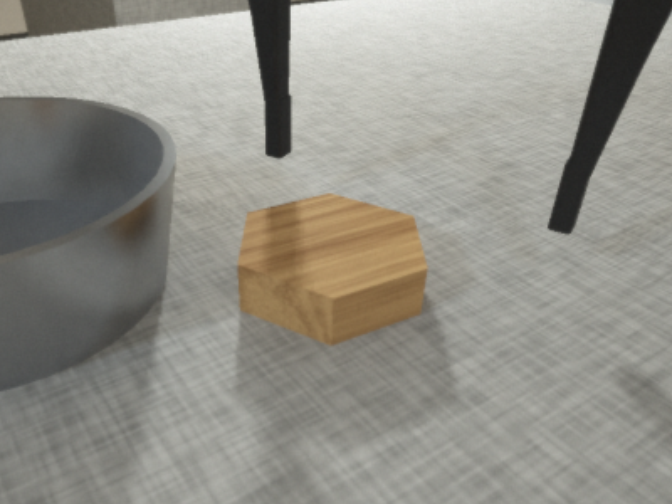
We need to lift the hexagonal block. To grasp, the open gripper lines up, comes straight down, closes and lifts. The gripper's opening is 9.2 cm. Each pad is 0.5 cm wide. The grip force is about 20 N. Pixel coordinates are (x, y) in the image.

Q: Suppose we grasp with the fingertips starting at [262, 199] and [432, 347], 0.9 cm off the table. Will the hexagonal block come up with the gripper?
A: Yes
